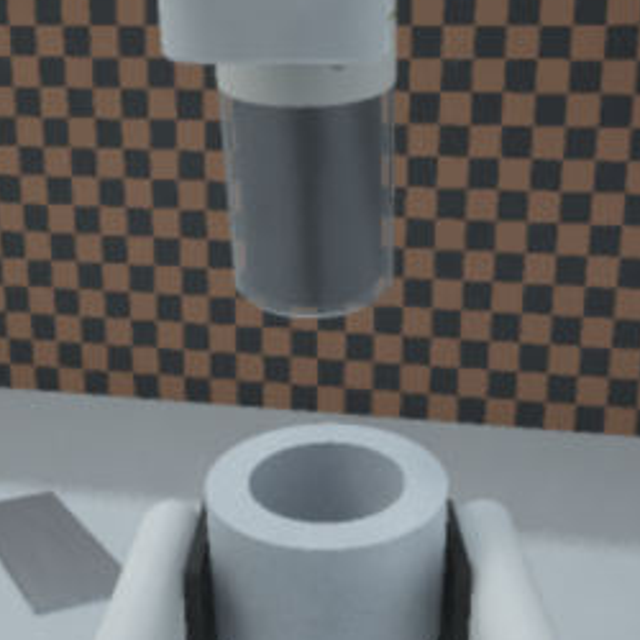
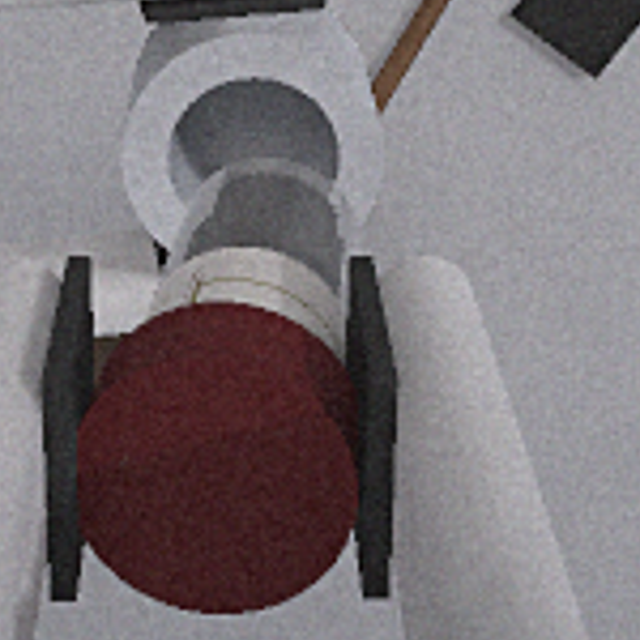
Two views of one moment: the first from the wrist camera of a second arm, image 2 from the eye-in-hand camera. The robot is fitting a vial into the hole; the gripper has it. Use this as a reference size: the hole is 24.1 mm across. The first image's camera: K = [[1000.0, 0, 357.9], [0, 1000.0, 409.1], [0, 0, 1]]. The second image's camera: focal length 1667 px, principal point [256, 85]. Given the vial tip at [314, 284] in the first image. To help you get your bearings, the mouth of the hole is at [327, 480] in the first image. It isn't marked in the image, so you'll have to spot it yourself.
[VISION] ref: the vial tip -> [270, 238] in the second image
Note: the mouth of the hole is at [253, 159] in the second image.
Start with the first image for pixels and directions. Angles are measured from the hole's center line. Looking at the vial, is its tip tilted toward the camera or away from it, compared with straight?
away
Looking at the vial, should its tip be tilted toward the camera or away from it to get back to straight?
toward
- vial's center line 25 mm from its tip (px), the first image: [307, 104]
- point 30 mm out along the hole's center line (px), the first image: [324, 293]
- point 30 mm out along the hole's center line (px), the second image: [258, 247]
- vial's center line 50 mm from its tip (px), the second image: [221, 448]
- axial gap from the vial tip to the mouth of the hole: 30.9 mm
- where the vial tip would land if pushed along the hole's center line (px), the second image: [264, 149]
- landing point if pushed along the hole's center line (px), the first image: [317, 474]
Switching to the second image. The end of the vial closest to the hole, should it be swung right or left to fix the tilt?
It should be swung left.
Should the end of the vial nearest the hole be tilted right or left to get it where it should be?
left
